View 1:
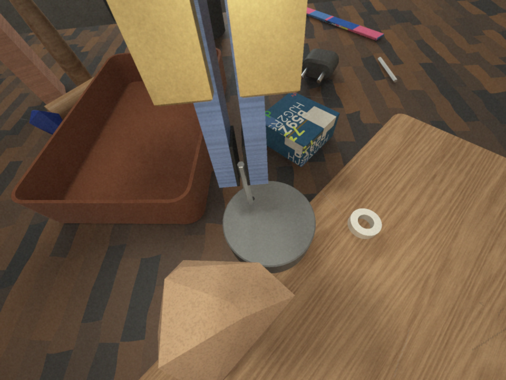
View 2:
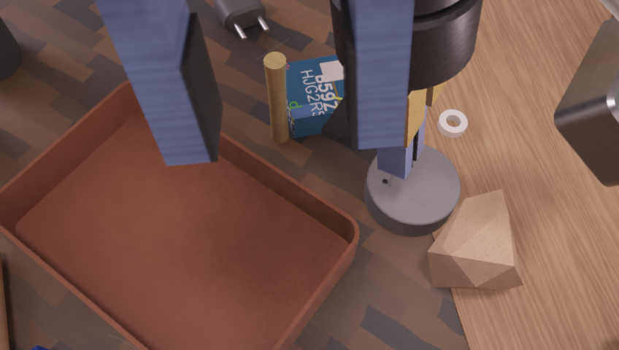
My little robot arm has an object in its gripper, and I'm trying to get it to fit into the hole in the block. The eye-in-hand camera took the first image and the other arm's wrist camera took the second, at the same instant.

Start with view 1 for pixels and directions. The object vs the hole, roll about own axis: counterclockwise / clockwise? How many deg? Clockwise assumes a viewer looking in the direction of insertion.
Hard to tell from this view: probably between 13° clockwise and 28° counterclockwise. I'd look again from closer, or from another side.
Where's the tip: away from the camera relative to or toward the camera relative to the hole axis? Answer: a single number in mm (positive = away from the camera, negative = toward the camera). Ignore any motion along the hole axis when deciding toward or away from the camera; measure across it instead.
-3.7
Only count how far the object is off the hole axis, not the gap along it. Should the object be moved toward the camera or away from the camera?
away from the camera
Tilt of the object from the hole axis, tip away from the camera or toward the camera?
away
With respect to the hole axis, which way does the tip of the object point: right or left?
right
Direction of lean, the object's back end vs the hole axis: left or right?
left
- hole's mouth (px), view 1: [251, 198]
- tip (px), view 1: [250, 202]
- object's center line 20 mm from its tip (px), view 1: [247, 189]
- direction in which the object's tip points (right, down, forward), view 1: [0.09, 0.43, 0.90]
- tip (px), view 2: [389, 184]
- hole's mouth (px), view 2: [384, 181]
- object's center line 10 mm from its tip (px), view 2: [393, 177]
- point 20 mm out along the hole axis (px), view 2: [389, 166]
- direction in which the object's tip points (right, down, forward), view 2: [-0.08, 0.42, 0.90]
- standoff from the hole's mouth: 1.7 mm
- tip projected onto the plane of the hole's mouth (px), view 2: [389, 185]
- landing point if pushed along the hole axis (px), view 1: [250, 203]
